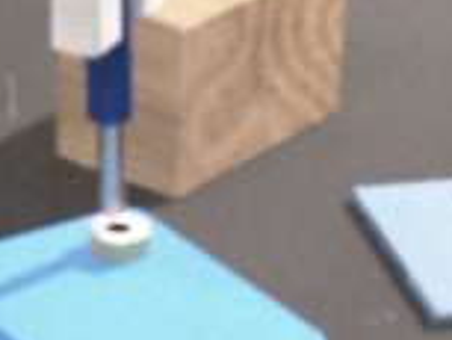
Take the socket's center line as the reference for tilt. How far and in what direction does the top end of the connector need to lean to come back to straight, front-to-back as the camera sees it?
5° away from the camera
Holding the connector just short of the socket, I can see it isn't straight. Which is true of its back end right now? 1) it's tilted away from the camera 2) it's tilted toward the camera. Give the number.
2
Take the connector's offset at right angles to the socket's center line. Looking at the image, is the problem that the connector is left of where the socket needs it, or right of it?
It's left of it.
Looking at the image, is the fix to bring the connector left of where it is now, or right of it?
The fix is to bring it right.
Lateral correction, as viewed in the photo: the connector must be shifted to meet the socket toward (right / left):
Right
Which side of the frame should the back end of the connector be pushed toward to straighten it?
Right
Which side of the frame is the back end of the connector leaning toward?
Left
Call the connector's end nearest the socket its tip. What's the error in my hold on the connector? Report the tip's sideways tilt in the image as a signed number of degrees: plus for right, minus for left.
3°
